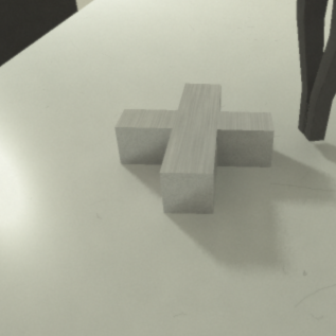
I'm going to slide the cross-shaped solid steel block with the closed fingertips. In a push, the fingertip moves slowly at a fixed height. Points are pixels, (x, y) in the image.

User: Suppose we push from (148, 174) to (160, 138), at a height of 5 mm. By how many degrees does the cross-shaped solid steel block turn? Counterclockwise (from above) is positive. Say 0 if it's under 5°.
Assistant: -29
